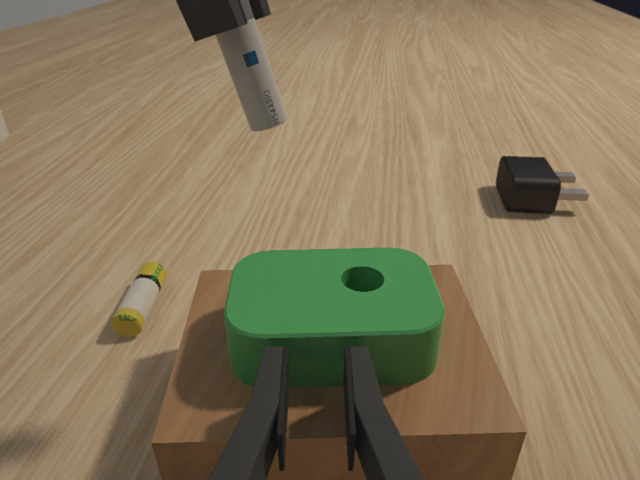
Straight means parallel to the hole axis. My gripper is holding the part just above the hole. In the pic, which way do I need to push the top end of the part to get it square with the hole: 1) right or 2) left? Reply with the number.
1

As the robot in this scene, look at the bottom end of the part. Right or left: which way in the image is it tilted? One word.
right

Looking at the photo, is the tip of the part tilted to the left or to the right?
To the right.

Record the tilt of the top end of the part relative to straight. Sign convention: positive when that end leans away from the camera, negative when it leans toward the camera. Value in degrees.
6°

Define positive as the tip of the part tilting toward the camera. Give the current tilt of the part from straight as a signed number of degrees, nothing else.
6

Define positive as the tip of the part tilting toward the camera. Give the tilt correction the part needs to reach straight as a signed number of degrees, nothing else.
-6

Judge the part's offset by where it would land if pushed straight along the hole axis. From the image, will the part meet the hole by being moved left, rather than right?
No

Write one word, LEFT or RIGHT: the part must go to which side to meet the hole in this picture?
RIGHT

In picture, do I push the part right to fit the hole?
Yes

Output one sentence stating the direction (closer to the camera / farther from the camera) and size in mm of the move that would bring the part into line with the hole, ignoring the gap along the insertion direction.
Move it 17 mm closer to the camera.

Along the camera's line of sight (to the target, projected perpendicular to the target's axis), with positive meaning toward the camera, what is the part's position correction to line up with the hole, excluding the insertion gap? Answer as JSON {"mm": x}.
{"mm": 17}

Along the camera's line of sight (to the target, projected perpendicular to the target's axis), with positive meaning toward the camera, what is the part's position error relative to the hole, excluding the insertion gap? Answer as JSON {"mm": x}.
{"mm": -17}
